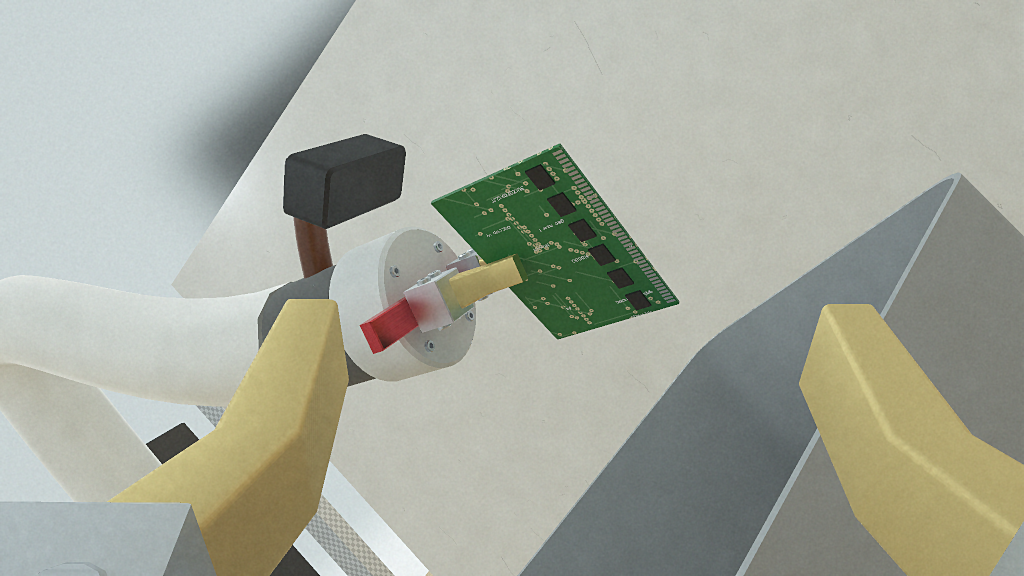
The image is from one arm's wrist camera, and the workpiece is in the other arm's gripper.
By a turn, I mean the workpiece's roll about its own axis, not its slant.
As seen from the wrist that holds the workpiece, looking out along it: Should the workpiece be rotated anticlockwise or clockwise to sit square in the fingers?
Anticlockwise

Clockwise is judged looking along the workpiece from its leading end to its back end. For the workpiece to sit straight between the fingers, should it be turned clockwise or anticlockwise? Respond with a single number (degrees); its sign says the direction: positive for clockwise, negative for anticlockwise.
30
